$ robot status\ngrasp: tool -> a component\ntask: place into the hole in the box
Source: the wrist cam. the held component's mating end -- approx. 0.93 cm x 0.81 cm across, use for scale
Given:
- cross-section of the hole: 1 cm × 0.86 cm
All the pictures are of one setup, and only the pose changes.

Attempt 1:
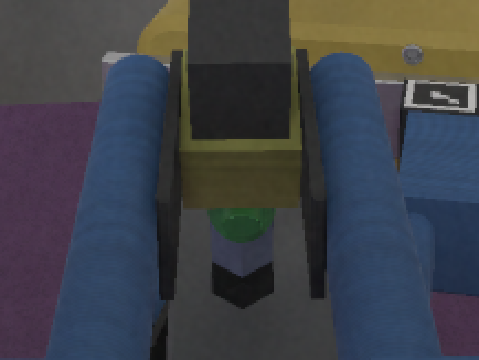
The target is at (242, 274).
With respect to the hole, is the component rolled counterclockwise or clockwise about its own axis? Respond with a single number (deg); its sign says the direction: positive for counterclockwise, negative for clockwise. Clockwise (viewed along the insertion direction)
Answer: 0
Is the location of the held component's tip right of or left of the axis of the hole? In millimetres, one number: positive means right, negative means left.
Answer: 0.0
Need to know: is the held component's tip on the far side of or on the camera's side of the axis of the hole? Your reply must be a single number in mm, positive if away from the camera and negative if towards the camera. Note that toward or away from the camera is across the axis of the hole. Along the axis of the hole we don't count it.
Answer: 0.0
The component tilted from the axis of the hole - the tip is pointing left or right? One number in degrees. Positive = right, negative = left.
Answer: 0
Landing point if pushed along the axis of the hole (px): (242, 274)

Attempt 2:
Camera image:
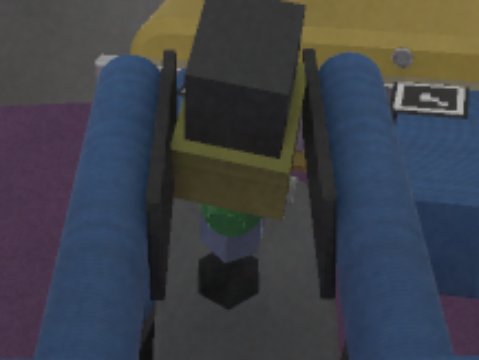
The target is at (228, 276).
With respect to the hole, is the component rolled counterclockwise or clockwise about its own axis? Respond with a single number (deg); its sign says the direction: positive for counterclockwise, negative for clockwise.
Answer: -12
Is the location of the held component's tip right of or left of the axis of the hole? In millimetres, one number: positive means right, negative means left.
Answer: 0.7
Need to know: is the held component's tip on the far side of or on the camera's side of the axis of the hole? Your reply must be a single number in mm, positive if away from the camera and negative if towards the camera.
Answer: 1.3
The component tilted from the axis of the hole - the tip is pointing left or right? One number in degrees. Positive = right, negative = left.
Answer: -3
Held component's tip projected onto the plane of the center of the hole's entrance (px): (232, 267)

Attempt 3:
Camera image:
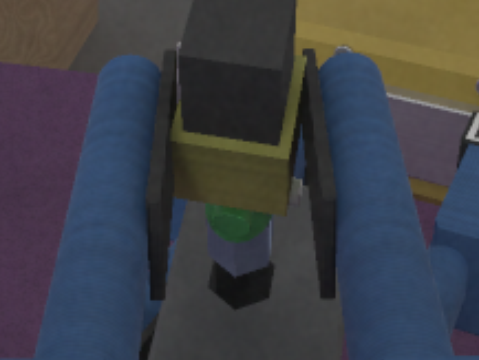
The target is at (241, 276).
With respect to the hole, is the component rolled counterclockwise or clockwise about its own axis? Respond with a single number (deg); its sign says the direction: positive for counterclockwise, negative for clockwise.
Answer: 0
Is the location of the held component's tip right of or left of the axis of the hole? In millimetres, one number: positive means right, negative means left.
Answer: 0.0
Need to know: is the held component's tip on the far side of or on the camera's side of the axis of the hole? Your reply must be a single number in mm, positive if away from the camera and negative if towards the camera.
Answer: 0.0
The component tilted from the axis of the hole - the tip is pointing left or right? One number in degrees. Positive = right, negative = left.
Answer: 0
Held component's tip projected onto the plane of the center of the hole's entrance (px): (241, 276)

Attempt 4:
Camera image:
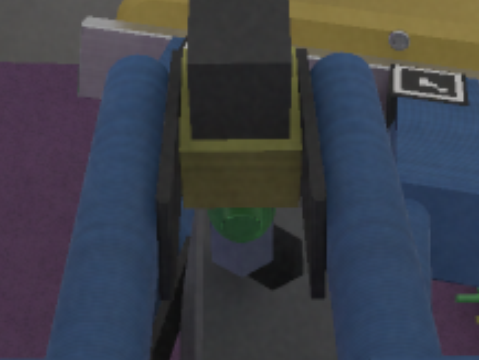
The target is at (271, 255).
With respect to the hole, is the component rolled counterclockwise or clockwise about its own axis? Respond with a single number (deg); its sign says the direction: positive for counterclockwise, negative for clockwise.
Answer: 0
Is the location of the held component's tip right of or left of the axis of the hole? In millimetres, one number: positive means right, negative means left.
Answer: -4.2
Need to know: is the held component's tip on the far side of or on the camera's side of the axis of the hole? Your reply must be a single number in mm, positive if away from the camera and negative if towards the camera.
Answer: -1.0
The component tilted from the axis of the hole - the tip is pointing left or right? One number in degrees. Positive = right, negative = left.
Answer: 7
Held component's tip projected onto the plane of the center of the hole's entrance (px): (240, 254)

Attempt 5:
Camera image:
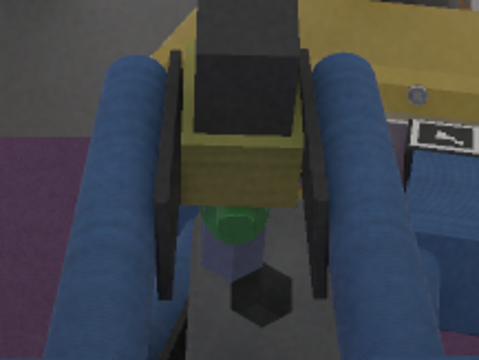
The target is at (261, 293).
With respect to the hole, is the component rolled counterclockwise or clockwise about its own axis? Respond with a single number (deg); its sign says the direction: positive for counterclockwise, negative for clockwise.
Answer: 1
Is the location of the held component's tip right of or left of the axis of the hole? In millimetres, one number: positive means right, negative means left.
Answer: -4.6
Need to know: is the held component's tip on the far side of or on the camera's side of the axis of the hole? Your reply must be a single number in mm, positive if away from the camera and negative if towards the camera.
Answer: -0.5
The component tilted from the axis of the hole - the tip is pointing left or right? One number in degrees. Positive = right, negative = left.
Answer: 0
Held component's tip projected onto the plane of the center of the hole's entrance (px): (228, 293)

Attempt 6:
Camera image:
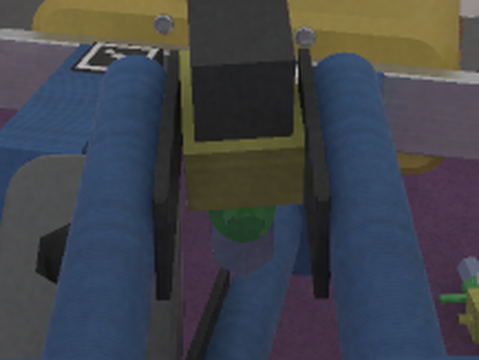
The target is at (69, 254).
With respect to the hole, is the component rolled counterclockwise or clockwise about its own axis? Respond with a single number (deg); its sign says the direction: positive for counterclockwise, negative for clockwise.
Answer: 4
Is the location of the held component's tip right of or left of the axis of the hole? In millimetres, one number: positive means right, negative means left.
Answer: 23.3
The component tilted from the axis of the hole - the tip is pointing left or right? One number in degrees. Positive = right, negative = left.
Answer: 2
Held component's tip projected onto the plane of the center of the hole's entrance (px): (241, 255)

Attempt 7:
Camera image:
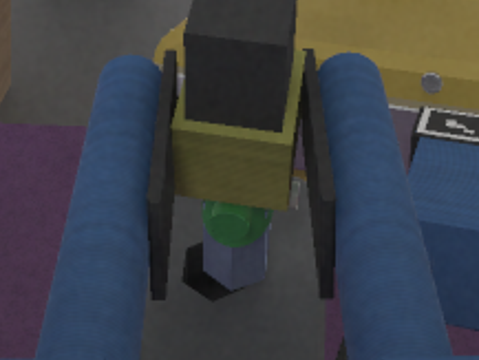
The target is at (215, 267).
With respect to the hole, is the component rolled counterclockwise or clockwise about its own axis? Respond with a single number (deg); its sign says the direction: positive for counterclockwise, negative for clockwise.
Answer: -4
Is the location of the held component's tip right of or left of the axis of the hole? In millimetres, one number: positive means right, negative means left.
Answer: 2.7
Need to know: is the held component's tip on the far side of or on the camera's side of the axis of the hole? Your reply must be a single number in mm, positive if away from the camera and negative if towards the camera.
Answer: -1.1
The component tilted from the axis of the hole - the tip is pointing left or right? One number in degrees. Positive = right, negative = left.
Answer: -1
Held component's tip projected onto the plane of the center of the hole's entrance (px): (236, 274)

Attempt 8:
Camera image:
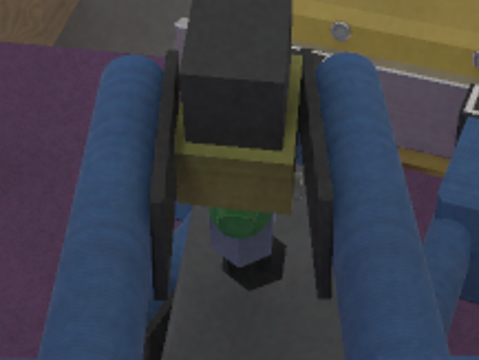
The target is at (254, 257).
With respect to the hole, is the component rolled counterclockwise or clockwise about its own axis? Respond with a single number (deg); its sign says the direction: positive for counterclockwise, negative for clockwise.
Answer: 2
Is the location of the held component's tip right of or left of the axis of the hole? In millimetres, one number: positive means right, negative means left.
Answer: -1.5
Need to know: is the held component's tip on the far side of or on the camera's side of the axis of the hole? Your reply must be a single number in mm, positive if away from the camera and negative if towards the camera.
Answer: -0.9
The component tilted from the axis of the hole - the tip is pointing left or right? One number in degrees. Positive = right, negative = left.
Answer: 0
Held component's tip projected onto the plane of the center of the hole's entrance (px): (243, 263)
